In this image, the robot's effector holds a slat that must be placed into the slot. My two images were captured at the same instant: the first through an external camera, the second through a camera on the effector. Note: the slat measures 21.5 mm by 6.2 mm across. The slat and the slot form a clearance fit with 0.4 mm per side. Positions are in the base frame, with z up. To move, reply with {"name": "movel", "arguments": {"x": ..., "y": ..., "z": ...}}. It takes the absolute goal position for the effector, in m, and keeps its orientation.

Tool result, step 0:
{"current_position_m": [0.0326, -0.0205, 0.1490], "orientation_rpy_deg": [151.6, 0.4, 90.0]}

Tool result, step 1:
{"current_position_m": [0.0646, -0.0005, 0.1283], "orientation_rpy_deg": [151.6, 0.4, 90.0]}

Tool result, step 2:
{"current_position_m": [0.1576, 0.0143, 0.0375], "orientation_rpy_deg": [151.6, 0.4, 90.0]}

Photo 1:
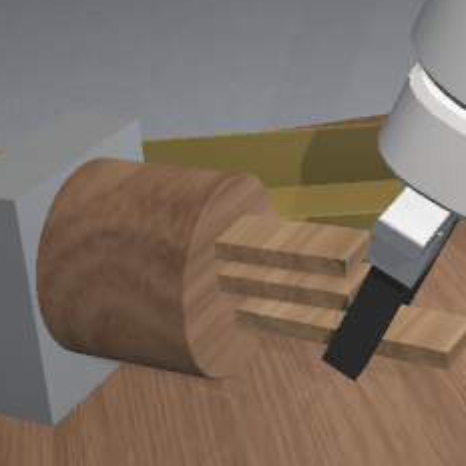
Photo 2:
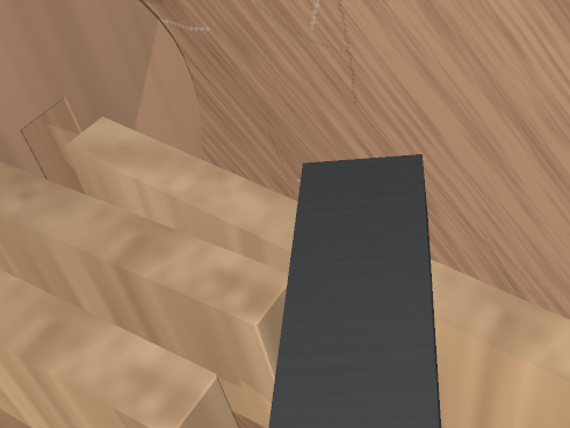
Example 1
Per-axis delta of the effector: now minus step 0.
[0.1250, 0.0348, -0.1115]
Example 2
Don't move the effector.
{"name": "movel", "arguments": {"x": 0.1576, "y": 0.0143, "z": 0.0375}}
